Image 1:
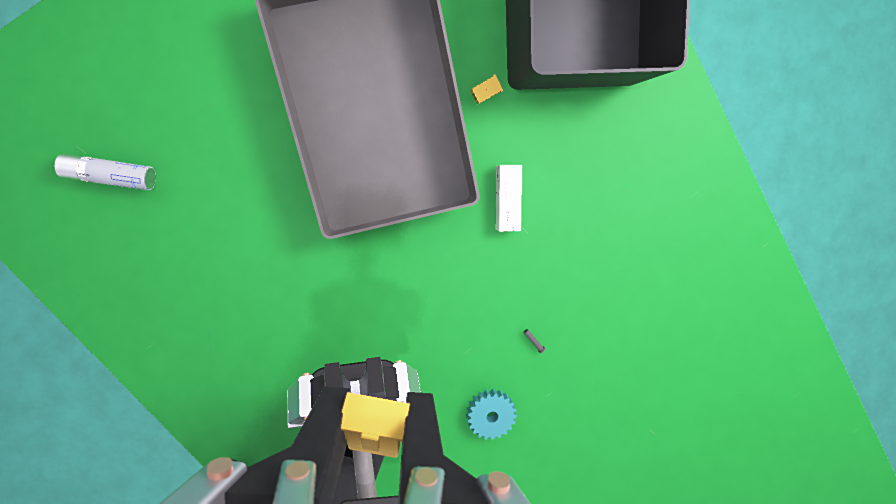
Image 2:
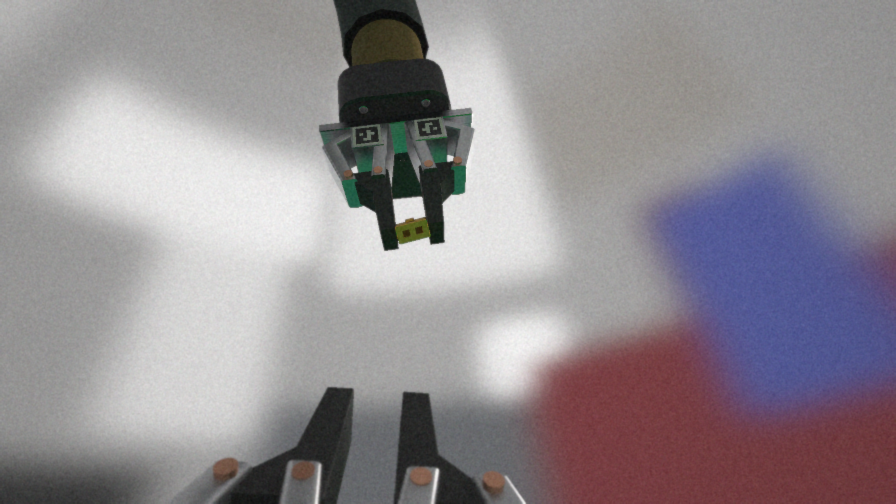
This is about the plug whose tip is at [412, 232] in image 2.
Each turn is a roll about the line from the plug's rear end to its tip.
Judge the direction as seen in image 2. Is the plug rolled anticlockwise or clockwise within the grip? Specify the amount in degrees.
anticlockwise, 7°
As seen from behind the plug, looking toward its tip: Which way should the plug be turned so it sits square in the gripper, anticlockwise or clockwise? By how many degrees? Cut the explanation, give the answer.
anticlockwise, 7°
